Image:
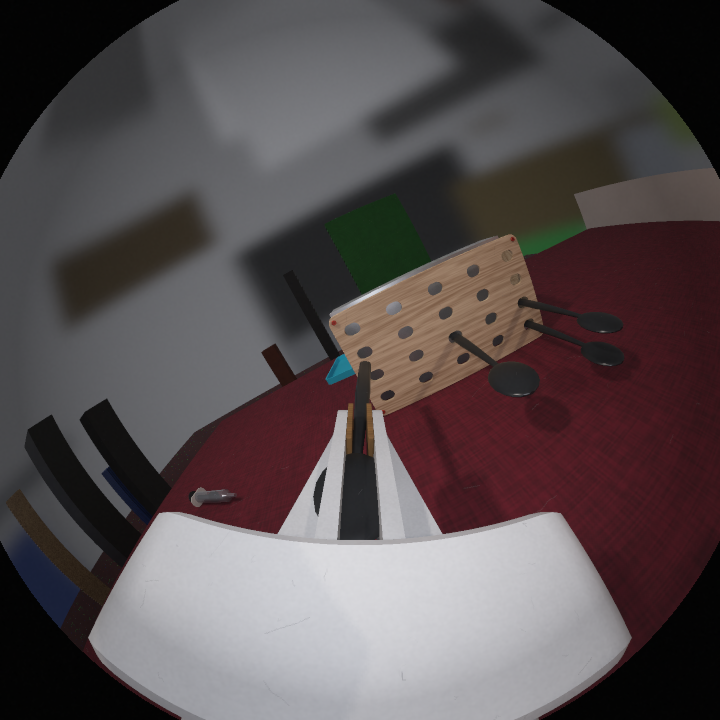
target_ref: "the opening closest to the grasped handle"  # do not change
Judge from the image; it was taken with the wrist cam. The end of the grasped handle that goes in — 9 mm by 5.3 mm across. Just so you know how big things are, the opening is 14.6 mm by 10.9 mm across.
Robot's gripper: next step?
Roll the grasped handle 27.5° counterclockwise, as seen from its rear end. Then slide it straight in.

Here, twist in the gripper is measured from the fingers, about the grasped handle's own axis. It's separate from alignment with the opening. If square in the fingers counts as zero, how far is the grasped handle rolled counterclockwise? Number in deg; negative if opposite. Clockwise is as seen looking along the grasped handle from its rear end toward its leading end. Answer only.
0.0

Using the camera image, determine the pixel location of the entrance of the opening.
[364, 353]

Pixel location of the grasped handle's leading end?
[365, 363]

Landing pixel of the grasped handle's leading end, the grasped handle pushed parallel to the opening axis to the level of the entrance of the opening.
[365, 353]

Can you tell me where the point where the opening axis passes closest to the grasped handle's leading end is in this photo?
[365, 362]
